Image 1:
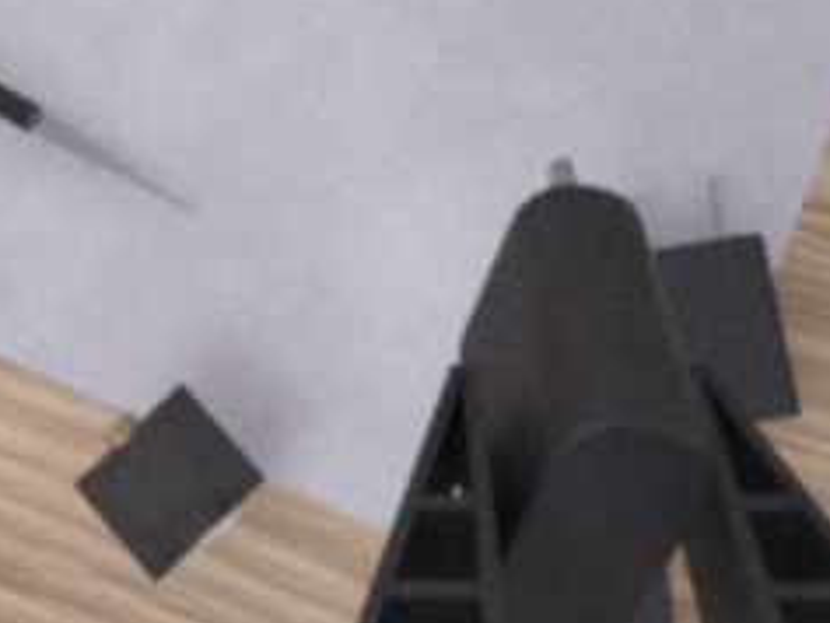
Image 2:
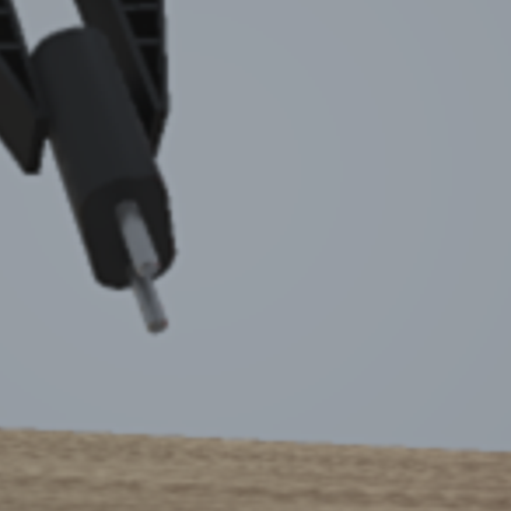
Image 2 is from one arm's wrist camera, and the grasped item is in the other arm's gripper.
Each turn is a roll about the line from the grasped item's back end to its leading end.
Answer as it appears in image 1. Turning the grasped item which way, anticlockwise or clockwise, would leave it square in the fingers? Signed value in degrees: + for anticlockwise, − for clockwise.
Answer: 17
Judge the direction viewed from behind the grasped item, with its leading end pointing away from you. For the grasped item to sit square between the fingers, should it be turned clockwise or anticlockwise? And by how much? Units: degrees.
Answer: anticlockwise, 17 degrees
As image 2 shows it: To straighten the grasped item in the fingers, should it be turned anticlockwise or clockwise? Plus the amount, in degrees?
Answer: clockwise, 17 degrees
